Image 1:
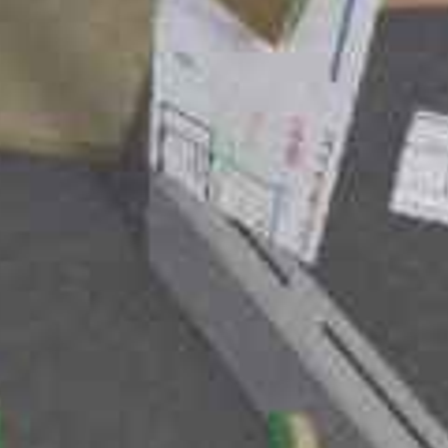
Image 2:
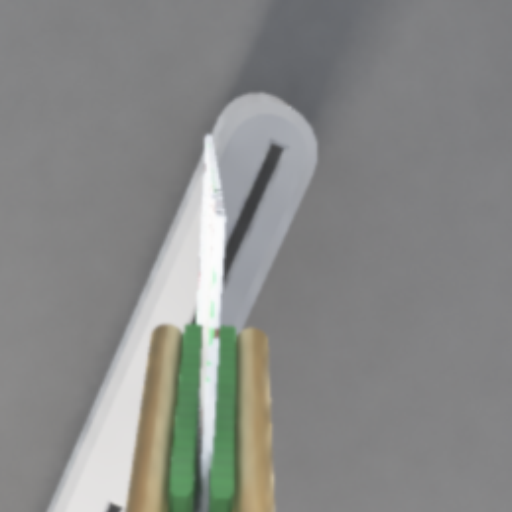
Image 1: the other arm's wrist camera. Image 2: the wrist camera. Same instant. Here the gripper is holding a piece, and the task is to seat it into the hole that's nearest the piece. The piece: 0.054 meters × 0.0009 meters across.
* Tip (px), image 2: (200, 298)
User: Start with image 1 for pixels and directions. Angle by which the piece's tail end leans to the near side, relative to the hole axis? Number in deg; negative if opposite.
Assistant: -1
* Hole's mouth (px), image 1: (231, 215)
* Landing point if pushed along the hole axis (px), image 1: (227, 218)
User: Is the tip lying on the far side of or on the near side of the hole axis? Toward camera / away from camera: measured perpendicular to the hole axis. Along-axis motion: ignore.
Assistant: Near side
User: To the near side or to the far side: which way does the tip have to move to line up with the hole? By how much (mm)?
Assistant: 1 mm to the far side
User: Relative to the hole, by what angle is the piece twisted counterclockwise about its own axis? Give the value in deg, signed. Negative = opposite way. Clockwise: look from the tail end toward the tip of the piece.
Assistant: 21
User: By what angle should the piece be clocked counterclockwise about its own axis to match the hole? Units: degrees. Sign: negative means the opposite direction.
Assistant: -21
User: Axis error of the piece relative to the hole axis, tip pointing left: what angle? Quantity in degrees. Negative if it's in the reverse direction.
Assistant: 1
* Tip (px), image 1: (228, 214)
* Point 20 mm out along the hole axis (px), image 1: (238, 156)
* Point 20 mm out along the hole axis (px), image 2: (209, 326)
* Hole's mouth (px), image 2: (210, 297)
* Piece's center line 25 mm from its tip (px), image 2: (201, 336)
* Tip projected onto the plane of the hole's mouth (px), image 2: (200, 296)
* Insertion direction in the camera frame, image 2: [-0.04, -0.23, 0.97]
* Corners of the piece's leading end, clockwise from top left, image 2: (205, 143), (211, 144), (195, 443), (190, 443)
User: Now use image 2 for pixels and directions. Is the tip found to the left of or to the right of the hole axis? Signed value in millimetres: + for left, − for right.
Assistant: 2
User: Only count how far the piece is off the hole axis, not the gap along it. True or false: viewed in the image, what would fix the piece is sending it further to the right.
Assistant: True
